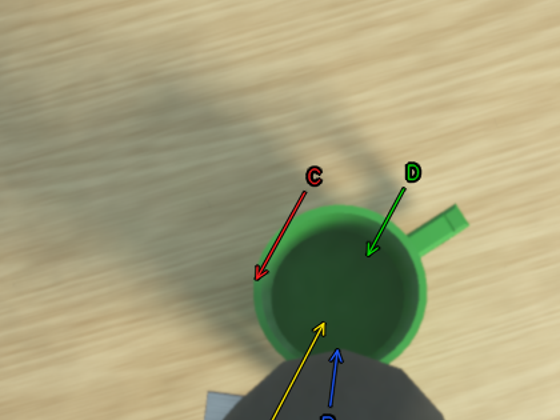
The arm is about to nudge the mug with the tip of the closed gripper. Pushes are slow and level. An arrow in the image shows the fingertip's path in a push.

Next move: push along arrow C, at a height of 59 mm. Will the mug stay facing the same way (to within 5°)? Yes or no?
No
